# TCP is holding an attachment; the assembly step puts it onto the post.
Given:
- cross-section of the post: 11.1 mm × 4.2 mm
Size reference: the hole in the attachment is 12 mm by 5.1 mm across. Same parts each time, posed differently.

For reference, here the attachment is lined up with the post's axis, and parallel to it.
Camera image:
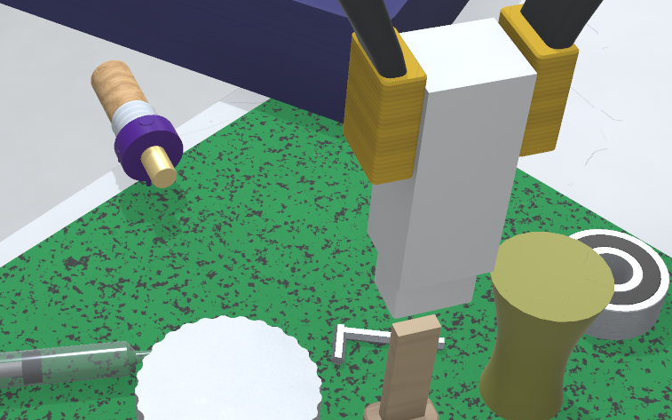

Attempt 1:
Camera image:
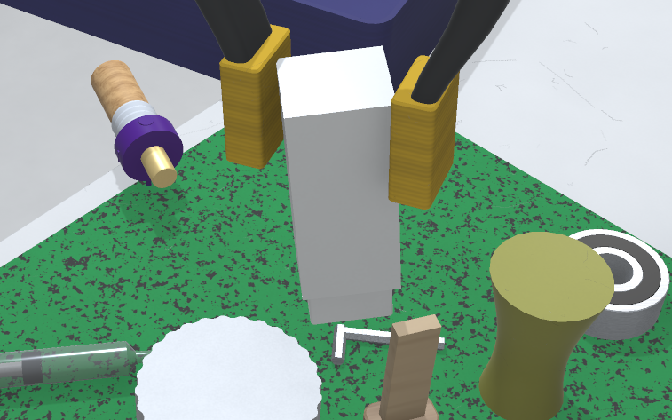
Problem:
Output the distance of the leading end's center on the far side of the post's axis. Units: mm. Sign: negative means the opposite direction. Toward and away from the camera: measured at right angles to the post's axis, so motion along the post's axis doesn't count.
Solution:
3.3

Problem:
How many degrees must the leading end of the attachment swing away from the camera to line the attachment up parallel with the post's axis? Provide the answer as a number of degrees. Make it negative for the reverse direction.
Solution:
-2.5

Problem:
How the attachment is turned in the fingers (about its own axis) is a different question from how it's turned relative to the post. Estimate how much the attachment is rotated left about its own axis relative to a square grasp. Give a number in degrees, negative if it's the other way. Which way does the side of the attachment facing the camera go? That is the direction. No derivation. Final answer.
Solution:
-28.1

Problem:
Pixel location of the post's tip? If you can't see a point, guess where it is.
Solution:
(416, 325)

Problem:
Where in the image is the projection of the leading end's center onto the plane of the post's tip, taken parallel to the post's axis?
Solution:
(348, 304)

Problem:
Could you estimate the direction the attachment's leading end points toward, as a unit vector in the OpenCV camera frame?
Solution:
[0.10, 0.73, 0.68]

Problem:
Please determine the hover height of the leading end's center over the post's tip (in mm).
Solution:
1.4
